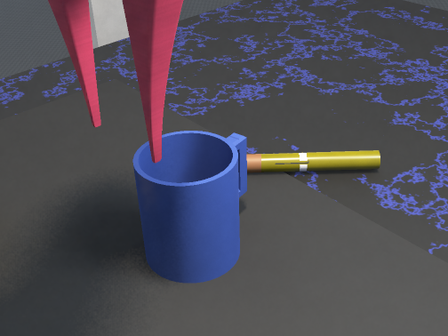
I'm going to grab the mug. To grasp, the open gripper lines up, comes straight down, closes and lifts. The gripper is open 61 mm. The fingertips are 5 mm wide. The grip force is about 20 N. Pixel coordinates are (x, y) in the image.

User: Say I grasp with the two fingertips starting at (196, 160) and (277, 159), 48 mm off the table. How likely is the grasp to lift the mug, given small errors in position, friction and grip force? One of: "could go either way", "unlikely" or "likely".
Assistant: could go either way
